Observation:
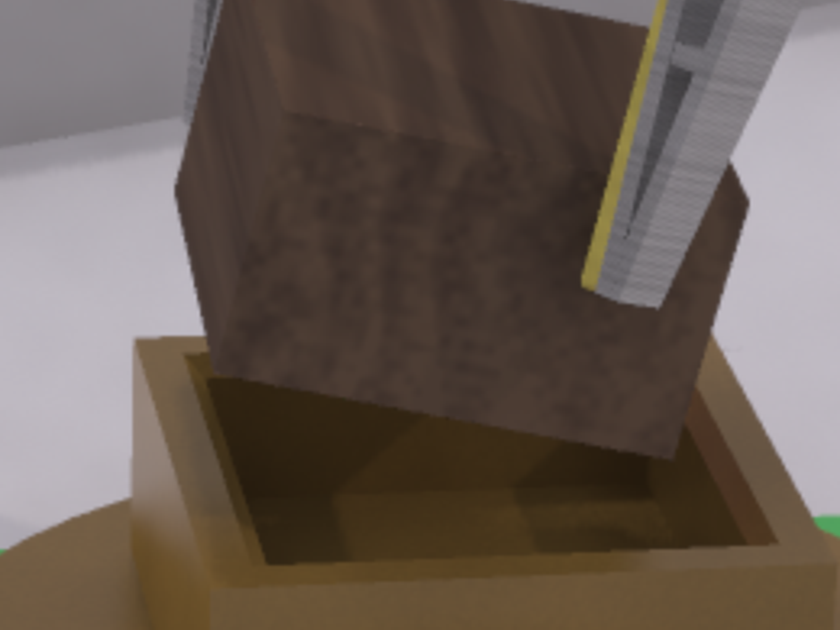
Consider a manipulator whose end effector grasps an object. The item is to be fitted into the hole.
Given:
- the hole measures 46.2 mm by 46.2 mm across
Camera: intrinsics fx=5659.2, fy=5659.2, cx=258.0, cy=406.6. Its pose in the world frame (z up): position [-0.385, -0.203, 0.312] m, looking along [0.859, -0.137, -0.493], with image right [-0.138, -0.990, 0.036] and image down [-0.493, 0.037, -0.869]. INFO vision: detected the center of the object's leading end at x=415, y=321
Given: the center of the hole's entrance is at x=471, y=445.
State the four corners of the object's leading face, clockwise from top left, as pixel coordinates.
x=173, y=191, x=600, y=274, x=672, y=460, x=213, y=373
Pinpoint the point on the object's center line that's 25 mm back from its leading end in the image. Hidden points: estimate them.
x=482, y=84
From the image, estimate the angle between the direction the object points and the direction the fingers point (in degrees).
14°
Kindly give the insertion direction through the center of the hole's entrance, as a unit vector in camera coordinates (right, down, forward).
[-0.02, 0.91, 0.40]
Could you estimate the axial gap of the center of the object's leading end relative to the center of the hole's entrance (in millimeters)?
13 mm
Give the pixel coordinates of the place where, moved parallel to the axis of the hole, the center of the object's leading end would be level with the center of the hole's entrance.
x=411, y=447
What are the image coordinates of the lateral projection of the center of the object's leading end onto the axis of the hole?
x=476, y=320
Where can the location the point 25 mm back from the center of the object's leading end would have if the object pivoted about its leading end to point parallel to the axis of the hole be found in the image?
x=424, y=78
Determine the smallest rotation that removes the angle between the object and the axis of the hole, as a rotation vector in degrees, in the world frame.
[-13, 1, 1]
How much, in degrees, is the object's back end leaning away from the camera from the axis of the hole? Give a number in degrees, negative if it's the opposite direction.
1
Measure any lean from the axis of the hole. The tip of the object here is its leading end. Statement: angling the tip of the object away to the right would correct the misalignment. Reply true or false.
true
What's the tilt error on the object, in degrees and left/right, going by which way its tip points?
13° left
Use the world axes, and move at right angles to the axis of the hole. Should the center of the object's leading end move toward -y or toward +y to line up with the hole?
-y
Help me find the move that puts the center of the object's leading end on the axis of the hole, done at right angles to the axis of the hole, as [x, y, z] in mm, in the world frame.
[-0.1, -5.9, 0.0]
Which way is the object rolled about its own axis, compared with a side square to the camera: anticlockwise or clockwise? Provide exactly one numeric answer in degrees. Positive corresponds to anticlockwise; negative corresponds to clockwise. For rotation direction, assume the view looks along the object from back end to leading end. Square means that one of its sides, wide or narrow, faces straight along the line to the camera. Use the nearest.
13
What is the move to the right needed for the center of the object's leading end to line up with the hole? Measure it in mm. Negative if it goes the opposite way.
6
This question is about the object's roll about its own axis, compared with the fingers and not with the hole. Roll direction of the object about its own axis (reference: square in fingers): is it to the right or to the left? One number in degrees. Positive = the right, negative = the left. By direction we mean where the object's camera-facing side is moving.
-30
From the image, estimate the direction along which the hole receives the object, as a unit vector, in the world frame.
[-0.10, 0.00, -0.99]
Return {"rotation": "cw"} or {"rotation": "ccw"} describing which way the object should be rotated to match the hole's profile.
{"rotation": "ccw"}
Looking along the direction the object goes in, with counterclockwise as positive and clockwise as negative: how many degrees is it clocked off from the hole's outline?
-2°
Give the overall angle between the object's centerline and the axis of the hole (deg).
13°
